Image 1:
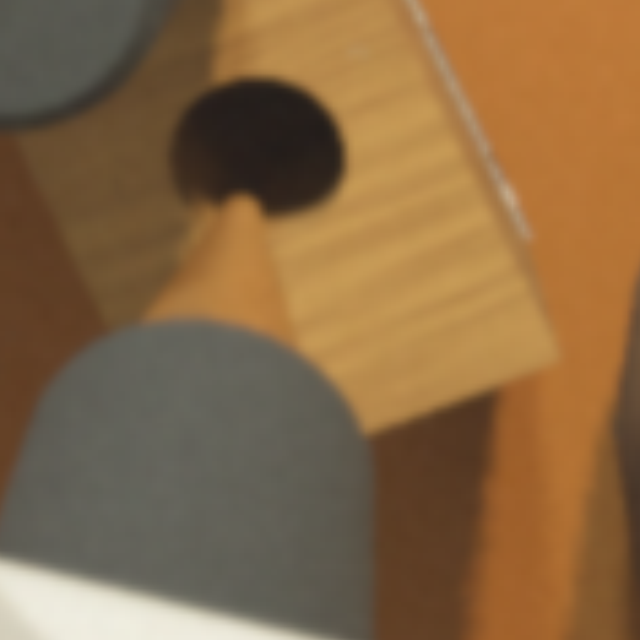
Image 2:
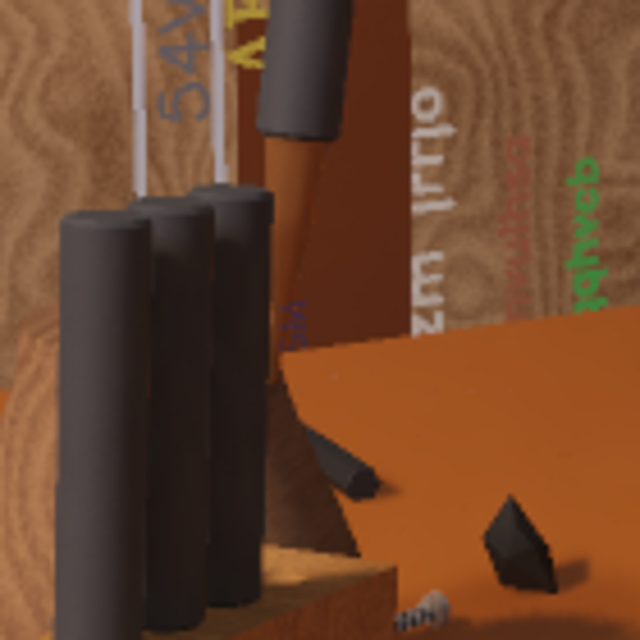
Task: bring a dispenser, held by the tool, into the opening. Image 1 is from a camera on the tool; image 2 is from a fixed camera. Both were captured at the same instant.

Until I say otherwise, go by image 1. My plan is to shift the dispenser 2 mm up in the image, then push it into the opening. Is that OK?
Not yet. That move goes the wrong way. Tilt the dispenser's back end 6 deg up in the image, pivoting on its tip. Shift the dispenser 2 mm down in the image. Then push it straight in.
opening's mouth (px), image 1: (257, 158)
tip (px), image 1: (240, 215)
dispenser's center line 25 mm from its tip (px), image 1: (218, 345)
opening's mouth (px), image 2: (274, 575)
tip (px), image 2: (271, 382)
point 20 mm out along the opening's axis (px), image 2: (278, 465)
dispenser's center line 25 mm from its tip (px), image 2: (286, 241)
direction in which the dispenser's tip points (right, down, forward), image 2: [-0.12, 0.98, 0.15]
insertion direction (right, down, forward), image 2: [-0.04, 0.98, 0.22]
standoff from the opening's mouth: 35 mm
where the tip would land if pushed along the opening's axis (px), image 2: (265, 576)
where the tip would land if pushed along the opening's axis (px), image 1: (262, 132)

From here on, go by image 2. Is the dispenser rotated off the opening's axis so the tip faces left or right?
left
